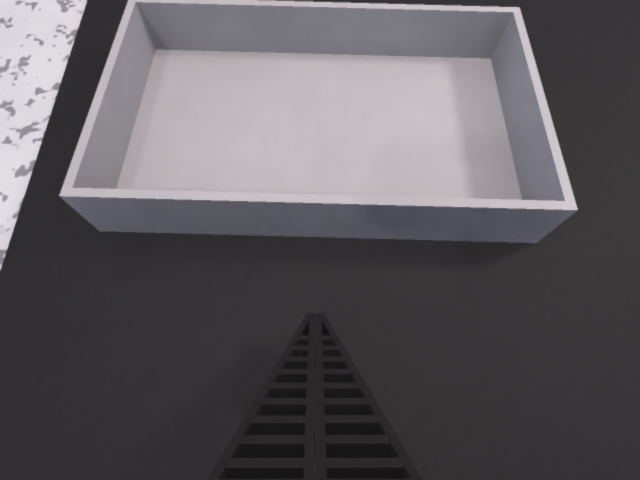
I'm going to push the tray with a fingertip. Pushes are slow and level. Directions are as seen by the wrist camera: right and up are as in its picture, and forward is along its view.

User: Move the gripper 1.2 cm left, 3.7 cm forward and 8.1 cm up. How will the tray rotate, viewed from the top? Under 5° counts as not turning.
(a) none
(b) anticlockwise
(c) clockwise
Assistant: c

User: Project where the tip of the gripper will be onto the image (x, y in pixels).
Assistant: (290, 134)

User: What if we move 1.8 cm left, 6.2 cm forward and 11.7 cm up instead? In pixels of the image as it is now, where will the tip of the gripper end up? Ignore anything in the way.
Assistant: (283, 79)
